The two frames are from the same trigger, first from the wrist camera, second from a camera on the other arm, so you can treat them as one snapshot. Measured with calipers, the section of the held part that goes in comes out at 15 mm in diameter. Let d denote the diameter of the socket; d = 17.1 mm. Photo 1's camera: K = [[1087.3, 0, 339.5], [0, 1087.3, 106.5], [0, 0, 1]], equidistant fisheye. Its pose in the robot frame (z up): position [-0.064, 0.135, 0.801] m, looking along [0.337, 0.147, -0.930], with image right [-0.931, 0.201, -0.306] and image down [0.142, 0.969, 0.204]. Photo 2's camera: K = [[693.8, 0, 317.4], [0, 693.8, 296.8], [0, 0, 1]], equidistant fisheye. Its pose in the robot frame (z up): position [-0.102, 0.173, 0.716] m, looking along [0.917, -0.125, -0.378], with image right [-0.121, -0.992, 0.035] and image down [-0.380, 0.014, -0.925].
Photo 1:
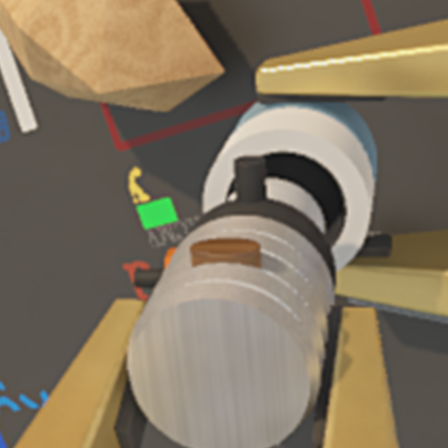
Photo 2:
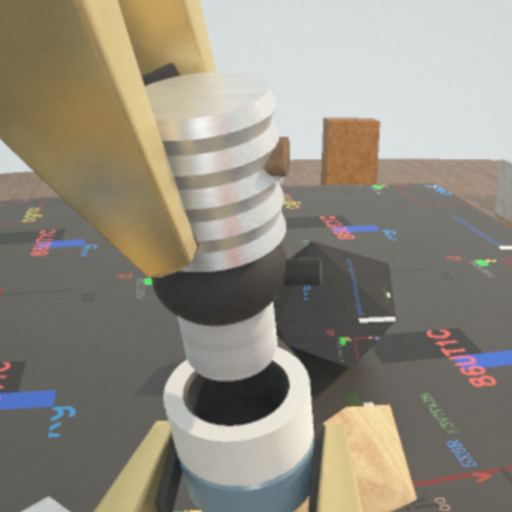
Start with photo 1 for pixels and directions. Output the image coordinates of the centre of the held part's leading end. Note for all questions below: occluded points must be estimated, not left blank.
(272, 227)
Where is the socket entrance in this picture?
(285, 209)
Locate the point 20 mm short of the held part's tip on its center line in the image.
(251, 286)
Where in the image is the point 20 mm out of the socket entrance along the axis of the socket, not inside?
(266, 264)
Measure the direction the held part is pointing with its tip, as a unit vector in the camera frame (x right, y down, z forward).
[0.08, -0.27, 0.96]
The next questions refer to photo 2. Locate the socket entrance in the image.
(235, 387)
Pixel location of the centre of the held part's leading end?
(231, 351)
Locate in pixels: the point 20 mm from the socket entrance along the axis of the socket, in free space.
(220, 290)
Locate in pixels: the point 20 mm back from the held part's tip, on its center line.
(215, 246)
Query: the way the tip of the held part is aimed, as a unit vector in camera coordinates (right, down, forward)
[0.05, 0.81, 0.58]
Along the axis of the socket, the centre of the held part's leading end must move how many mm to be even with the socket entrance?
7.2 mm
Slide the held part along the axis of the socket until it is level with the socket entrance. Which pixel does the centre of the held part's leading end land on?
(237, 384)
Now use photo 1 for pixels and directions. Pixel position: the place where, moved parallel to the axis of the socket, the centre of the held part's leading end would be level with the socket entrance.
(279, 208)
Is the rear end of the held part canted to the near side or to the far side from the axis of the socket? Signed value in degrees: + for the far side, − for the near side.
0
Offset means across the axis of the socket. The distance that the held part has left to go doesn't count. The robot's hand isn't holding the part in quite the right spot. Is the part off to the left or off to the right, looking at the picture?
It's off to the left.
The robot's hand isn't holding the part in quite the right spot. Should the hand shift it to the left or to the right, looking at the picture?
It should shift it to the right.
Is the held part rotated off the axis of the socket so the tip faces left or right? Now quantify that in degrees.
0°
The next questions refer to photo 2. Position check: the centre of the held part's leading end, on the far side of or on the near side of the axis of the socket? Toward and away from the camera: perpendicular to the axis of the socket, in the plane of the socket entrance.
Far side
